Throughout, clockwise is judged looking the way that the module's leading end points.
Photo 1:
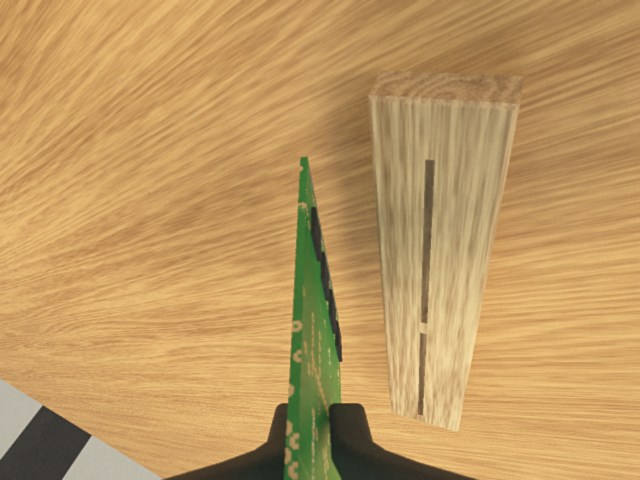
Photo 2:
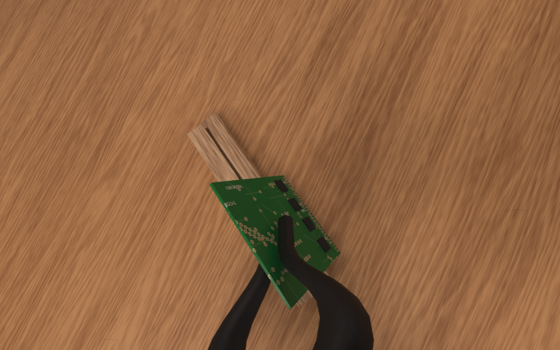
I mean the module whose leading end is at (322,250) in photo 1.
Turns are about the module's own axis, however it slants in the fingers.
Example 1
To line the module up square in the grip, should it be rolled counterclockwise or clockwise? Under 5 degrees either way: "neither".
clockwise
